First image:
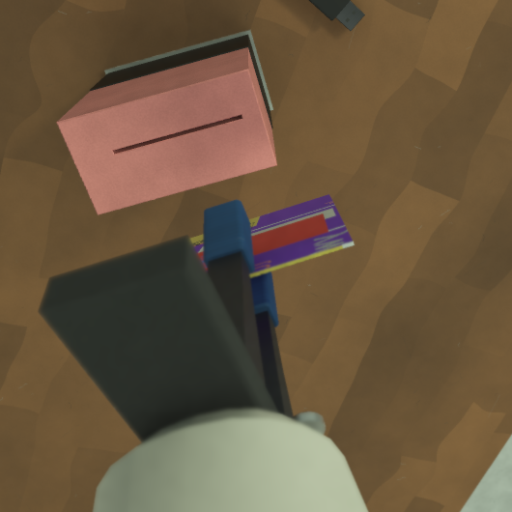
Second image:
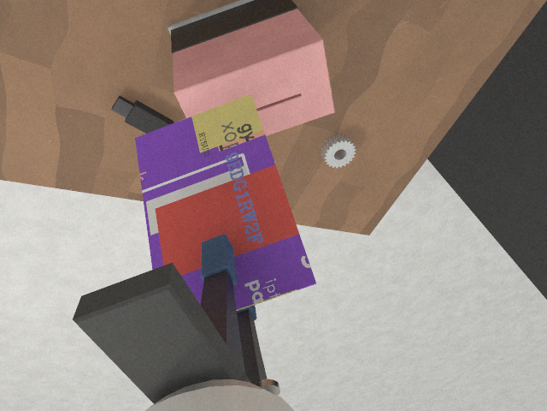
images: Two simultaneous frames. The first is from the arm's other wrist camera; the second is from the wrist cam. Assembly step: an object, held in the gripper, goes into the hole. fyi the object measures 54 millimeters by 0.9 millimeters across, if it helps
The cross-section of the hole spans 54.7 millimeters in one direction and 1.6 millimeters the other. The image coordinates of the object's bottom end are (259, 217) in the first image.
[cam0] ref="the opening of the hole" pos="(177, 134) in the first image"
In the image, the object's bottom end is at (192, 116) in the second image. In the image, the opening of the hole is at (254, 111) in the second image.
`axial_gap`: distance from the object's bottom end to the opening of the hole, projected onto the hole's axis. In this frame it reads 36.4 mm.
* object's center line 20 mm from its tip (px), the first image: (255, 227)
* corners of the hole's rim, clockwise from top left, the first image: (114, 150), (239, 115), (240, 119), (115, 153)
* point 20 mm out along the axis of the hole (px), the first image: (171, 151)
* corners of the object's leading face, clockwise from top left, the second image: (137, 136), (248, 94), (248, 95), (138, 137)
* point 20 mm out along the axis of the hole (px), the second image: (260, 130)
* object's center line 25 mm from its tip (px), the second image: (203, 162)
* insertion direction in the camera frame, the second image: [-0.20, -0.67, 0.72]
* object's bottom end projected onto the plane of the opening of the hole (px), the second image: (189, 80)
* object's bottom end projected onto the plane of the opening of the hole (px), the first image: (257, 179)

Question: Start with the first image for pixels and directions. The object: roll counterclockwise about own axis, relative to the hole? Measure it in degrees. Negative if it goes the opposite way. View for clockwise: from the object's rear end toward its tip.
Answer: 2

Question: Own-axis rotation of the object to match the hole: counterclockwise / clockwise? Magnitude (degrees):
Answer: 2° clockwise

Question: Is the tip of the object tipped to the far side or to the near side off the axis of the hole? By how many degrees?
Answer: 17° to the far side

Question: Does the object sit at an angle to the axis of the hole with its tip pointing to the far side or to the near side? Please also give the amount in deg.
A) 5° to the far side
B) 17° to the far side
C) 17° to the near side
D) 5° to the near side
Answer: B

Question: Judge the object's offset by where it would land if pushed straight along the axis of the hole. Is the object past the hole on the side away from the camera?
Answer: Yes

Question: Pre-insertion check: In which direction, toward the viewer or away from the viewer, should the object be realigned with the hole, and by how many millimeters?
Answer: Toward the viewer, 15.2 mm

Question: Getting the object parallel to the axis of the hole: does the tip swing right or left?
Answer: left

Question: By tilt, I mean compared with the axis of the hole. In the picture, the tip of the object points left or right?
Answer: right

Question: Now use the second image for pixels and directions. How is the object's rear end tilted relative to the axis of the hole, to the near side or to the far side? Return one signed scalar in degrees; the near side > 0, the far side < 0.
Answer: -18

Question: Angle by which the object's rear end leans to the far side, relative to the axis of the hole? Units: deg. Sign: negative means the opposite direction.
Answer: 18
